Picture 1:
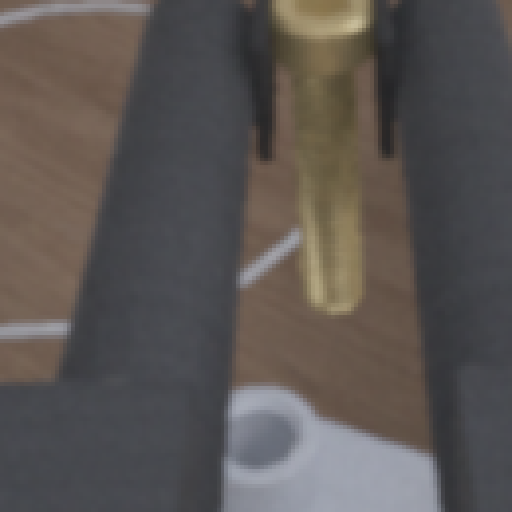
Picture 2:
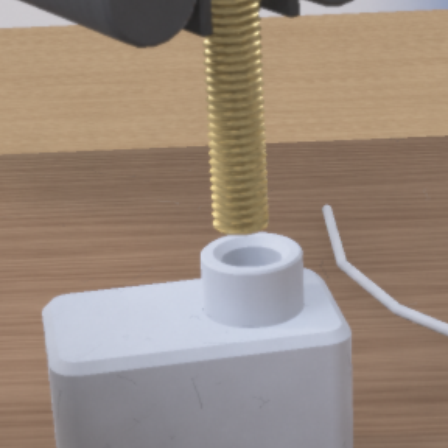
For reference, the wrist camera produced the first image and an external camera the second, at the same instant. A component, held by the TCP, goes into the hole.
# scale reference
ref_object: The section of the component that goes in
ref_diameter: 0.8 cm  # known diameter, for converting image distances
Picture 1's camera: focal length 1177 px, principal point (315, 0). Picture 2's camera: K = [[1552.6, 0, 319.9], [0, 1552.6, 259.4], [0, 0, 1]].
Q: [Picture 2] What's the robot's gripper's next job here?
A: Shift the component 1.3 mm right and 16.2 mm away from the camera. Then guide it straight in.
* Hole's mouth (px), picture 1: (258, 431)
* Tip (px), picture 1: (333, 293)
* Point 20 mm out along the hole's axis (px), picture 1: (247, 315)
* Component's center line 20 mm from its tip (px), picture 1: (328, 172)
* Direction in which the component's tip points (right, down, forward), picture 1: [0.04, 0.87, 0.49]
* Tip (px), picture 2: (241, 225)
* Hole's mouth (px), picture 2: (251, 251)
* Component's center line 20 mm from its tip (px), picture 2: (234, 87)
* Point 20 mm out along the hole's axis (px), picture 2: (245, 126)
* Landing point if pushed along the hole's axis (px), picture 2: (244, 297)
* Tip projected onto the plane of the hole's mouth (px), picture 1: (335, 354)

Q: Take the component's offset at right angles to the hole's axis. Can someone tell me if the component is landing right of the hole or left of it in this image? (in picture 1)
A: It's landing right of it.
